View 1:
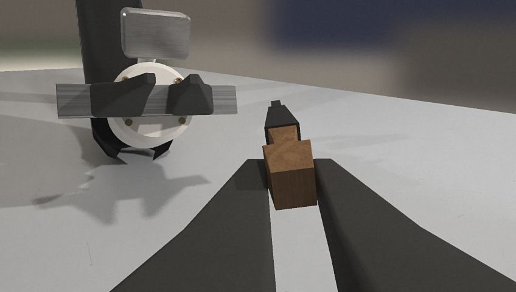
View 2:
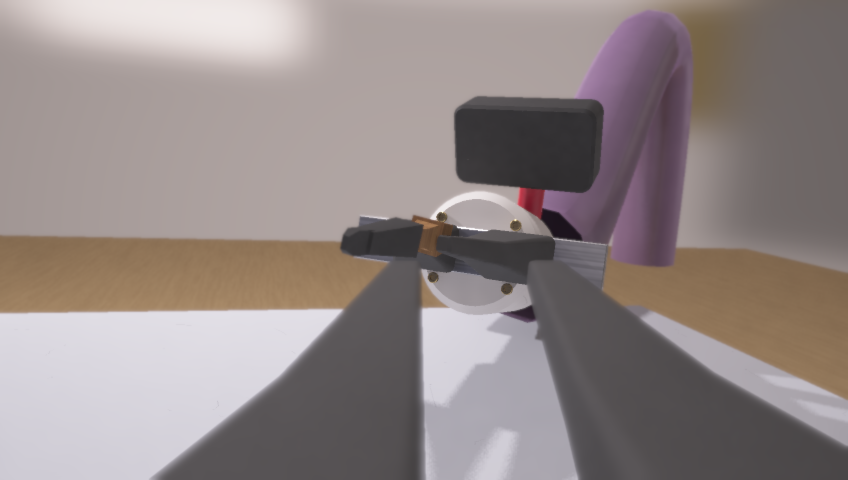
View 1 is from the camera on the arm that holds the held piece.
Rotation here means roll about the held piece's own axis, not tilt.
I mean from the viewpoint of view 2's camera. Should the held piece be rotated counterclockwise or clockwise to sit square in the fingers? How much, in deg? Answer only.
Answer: 8° counterclockwise
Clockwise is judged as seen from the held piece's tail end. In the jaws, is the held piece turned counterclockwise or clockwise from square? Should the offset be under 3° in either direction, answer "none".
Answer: counterclockwise
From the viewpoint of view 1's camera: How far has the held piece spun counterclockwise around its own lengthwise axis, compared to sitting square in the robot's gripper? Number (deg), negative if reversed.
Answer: 8
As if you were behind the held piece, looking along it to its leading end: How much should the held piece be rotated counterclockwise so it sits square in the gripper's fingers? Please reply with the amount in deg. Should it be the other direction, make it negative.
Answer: -8
